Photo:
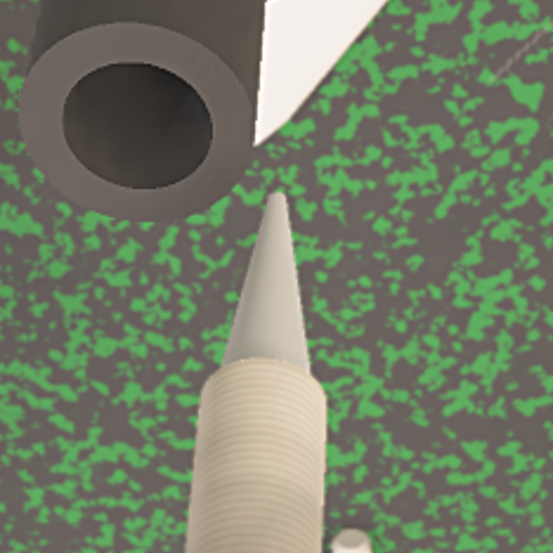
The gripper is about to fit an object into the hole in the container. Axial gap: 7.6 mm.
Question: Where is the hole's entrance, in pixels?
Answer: (137, 127)
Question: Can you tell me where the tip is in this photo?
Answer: (277, 199)
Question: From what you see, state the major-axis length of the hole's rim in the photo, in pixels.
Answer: 152
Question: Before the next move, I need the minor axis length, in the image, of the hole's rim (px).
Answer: 125
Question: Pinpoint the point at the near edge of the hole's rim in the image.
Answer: (141, 62)
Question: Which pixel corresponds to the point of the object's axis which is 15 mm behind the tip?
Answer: (266, 362)
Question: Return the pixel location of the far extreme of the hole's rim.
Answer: (133, 188)
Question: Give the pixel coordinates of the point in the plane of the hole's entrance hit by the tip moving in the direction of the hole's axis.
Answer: (281, 126)
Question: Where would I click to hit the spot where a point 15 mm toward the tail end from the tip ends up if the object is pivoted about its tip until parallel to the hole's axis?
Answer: (266, 362)
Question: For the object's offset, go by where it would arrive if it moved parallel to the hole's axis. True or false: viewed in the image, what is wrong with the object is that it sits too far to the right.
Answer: True
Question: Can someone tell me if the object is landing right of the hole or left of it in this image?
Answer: It's landing right of it.
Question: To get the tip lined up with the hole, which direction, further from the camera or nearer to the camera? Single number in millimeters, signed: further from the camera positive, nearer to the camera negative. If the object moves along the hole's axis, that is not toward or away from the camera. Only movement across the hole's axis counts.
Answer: +1.6
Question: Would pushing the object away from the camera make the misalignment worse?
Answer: No
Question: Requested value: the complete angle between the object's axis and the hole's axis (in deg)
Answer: 0.0
